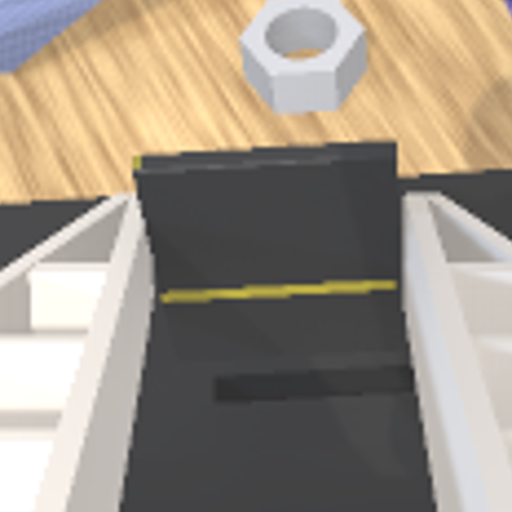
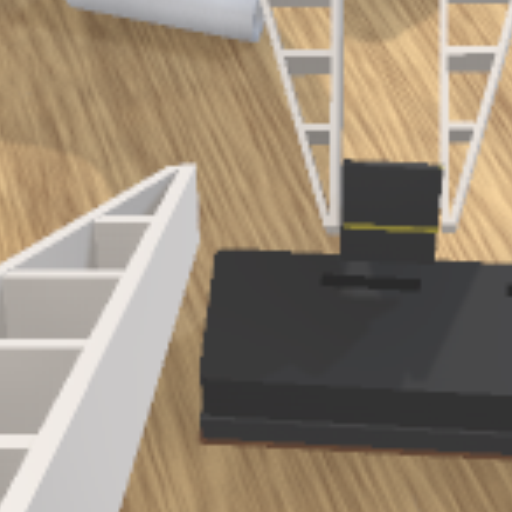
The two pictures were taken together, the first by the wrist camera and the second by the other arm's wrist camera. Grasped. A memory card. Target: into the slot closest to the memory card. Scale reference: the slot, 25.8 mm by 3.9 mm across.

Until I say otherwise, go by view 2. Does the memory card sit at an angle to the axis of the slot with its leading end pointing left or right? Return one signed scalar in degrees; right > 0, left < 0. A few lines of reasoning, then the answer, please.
Leading end at (387, 260)
30 mm back along its center line: (392, 170)
If it were straight, that would be at (394, 183)
The difference has a component of 2.3 px left
At about 4.2 px/mm, that's 2.3 / 4.2 = 0.5 mm
Its back end leans asin(0.5 / 30) = 1° that way, so its leading end points right
So: 1
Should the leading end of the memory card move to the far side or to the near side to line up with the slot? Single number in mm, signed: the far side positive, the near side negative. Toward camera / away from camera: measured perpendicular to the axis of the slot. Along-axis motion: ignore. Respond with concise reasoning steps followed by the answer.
View 2: leading end at (387, 260), slot at (371, 282)
View 1: leading end at (291, 348), slot at (331, 383)
Let g be the gap along the axis, d the offset away from view 2's camera, and s the offset to the right in view 2
s ≈ 3.6 mm
In view 2 it looks 6.0 mm out along the axis: 0.59 g + 0.81 d - 0.01 s = 6.0
In view 1 it looks 4.0 mm out along the axis: 0.65 g - 0.76 d + 0.08 s = 4.0
Solving: g = 7.8 mm, d = 1.8 mm
So: -1.8
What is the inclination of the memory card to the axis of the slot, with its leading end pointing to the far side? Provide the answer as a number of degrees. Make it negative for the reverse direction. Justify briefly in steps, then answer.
If it were straight, the memory card would be seen about 37° from end-on
It's seen about 45° from end-on
Its back end leans 45 - 37 = 8° to the far side, so its leading end points to the near side
So: -8
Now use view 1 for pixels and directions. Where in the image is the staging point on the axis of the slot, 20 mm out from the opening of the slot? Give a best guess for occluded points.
(316, 254)
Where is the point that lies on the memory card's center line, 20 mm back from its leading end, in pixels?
(274, 234)
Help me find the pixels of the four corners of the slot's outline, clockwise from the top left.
(213, 376), (449, 362), (451, 389), (212, 404)
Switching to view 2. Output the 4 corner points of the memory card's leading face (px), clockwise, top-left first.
(340, 255), (434, 259), (434, 265), (340, 260)
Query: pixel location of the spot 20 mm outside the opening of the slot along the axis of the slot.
(374, 234)
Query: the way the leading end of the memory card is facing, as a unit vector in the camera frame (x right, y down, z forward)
[-0.03, 0.73, 0.68]
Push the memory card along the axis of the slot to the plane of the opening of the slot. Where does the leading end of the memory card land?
(385, 278)
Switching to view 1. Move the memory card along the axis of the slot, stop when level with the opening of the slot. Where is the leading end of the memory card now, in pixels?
(297, 396)
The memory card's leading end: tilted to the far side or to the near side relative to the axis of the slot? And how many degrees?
8° to the far side
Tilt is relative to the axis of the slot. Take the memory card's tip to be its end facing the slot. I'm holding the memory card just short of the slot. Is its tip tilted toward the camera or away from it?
Away from the camera.
